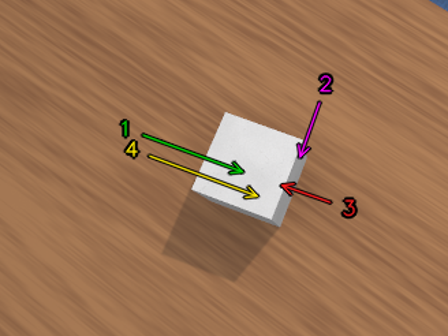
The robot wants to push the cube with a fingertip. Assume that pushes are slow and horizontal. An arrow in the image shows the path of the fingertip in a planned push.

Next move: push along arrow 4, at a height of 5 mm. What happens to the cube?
It slides, and turns counterclockwise by about 70° (seen from above).
